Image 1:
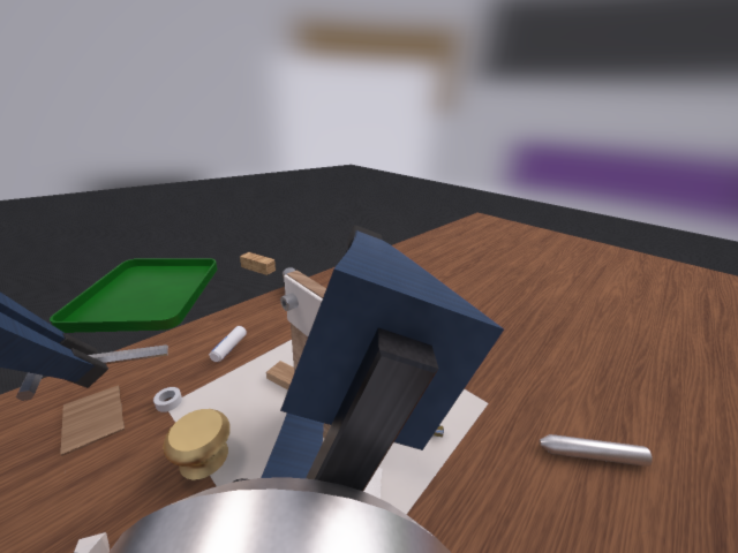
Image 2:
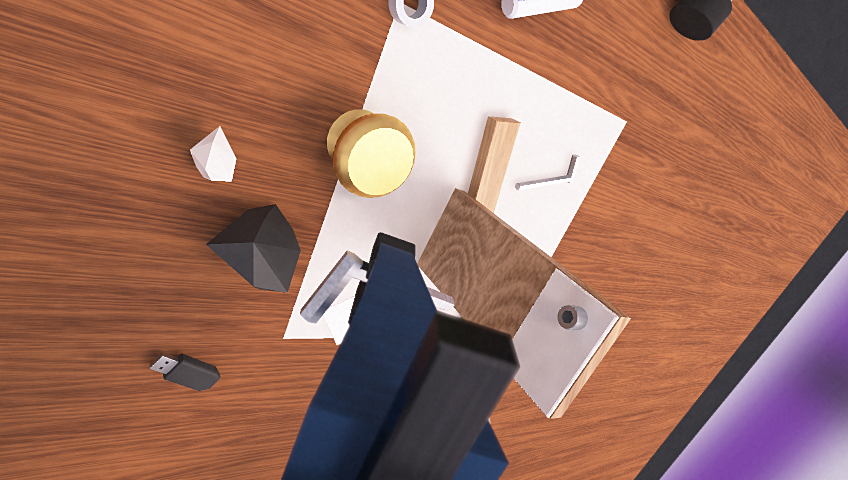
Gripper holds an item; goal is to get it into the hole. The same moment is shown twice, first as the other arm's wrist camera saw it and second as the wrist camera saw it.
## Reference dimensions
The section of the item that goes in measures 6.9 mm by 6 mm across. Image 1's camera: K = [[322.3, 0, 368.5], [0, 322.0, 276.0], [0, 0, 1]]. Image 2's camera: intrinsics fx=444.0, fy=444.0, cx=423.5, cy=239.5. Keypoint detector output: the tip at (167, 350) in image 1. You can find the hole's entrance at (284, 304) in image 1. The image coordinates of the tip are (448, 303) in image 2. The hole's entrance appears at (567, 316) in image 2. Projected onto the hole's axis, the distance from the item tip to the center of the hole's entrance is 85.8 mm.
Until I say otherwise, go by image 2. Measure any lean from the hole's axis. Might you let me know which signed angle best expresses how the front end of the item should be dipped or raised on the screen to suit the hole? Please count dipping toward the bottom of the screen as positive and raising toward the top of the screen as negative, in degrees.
-8°
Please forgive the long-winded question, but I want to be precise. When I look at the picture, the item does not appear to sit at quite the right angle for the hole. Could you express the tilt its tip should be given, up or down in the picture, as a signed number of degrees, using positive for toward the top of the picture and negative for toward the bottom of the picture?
+8°
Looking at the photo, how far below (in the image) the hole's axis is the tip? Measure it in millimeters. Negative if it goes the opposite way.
-0.1
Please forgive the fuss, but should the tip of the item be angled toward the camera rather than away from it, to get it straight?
Yes
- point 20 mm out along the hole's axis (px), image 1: (261, 312)
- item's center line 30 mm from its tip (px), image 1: (108, 358)
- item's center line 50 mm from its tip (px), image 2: (370, 274)
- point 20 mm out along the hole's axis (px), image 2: (544, 314)
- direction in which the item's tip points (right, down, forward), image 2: [0.55, 0.30, 0.78]
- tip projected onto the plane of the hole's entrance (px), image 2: (566, 316)
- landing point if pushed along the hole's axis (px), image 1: (284, 304)
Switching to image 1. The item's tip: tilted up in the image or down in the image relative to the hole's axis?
down
